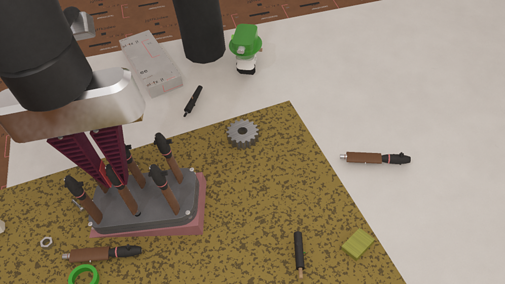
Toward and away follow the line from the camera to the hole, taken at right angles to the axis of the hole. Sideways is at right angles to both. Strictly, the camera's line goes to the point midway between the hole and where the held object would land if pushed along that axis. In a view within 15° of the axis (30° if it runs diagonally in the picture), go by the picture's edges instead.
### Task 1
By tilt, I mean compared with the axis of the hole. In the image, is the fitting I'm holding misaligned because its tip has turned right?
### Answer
No
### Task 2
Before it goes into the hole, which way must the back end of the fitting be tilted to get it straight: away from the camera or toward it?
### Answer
The back end must be tilted 2° away from the camera.
